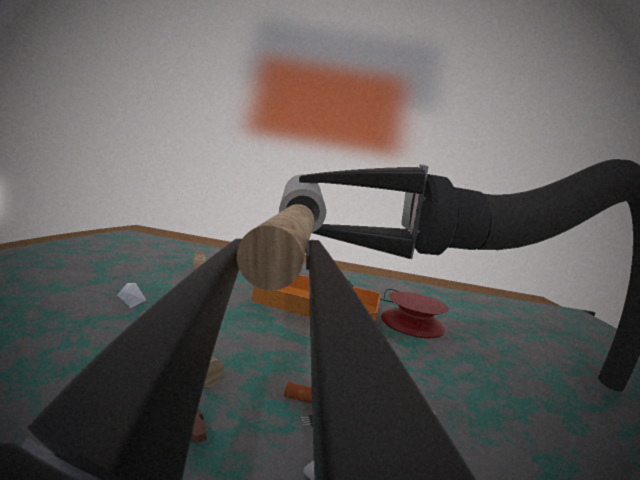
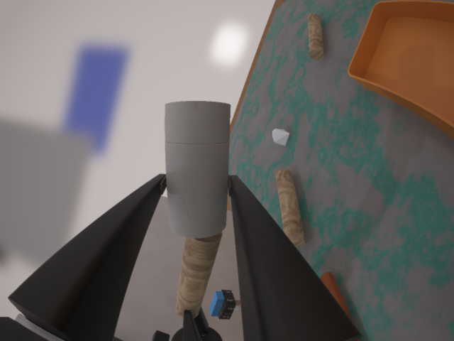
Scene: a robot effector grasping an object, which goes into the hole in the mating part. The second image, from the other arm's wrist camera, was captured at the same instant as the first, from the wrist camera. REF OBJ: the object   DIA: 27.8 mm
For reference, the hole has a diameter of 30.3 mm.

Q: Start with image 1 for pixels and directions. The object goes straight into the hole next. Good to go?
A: No. Tilt the object's tail end 5° right and 11° away from the camera, pivoting on its tip. Shift the object 4.0 mm right and 4.7 mm towards the camera. Then slide it straight in.
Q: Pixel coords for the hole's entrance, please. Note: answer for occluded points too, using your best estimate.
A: [302, 212]
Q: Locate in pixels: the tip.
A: [297, 220]
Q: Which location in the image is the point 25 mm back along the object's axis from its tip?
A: [294, 224]
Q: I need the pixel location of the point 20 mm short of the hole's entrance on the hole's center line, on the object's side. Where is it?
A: [302, 219]
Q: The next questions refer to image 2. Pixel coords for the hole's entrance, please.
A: [197, 222]
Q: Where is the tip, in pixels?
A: [204, 230]
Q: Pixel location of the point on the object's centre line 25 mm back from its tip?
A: [199, 253]
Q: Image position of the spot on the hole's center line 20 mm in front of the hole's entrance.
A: [198, 244]
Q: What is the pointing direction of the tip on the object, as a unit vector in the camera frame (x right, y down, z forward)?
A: [0.23, -0.90, -0.36]
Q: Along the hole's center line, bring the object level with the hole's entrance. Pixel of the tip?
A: [204, 220]
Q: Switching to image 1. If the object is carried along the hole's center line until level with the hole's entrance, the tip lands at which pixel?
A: [297, 217]
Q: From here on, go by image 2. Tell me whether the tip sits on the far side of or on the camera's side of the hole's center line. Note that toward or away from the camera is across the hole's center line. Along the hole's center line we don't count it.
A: far side
